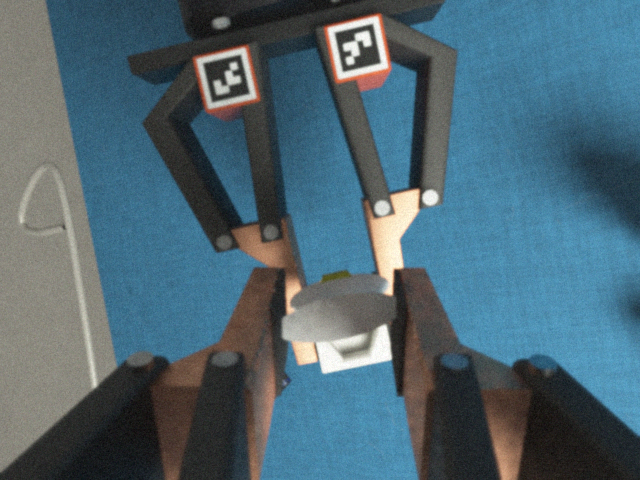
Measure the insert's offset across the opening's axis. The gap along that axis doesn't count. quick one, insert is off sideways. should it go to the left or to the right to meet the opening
to the right
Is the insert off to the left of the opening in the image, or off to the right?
It's off to the left.
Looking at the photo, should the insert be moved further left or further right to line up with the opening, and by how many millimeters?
Further right, 4 mm
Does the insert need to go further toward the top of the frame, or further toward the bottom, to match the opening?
Further toward the bottom
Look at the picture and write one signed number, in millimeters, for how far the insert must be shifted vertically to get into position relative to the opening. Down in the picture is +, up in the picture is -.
+14 mm
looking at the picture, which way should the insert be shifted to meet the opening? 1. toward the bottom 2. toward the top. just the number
1
